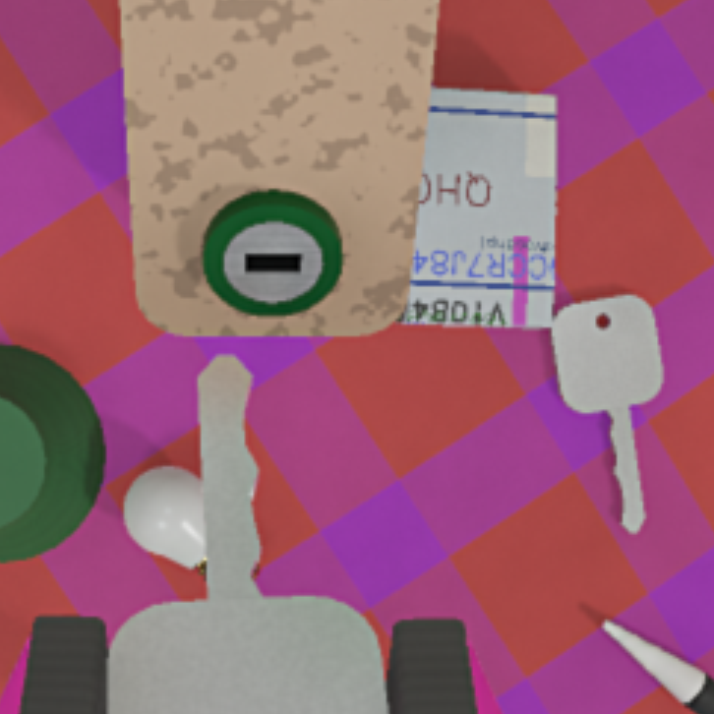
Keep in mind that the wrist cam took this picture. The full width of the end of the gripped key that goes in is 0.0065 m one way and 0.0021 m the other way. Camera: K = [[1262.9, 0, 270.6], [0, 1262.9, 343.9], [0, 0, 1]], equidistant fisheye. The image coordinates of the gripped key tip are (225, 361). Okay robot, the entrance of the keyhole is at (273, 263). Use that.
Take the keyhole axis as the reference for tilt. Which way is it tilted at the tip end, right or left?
left
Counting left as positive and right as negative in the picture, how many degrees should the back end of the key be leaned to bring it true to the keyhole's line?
3°
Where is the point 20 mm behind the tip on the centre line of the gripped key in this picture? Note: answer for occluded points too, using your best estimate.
(234, 510)
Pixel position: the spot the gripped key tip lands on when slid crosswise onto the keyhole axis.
(276, 361)
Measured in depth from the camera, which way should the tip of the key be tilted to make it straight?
Away from the camera
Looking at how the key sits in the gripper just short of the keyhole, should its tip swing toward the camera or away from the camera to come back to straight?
Its tip should swing 11° away from the camera.
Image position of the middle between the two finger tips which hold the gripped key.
(249, 655)
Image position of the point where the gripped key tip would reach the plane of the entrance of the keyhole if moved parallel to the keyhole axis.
(226, 262)
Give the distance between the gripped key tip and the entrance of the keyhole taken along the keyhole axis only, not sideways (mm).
19
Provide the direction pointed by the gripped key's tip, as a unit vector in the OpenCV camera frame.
[-0.07, -0.78, 0.63]
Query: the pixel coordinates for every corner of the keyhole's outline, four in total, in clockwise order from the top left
(244, 254), (301, 254), (301, 272), (244, 271)
